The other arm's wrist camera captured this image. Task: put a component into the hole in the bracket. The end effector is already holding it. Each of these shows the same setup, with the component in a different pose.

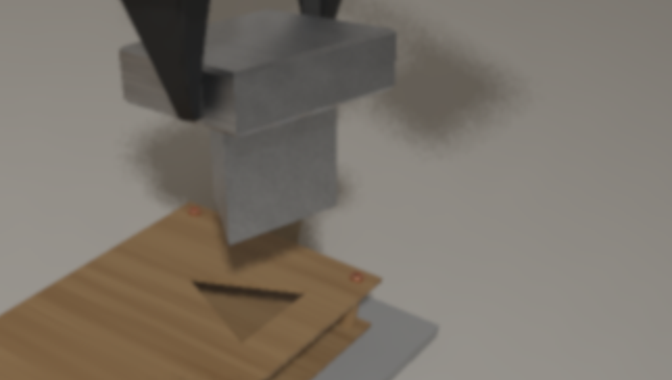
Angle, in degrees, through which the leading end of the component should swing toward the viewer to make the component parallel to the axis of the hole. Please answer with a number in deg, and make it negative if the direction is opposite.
-6
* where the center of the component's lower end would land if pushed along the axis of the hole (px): (246, 306)

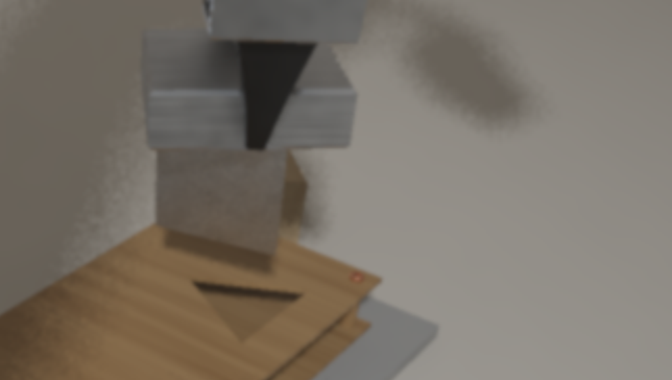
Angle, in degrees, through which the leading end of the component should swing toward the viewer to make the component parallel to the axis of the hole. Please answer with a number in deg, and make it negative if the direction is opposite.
-2
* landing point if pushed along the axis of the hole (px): (221, 295)
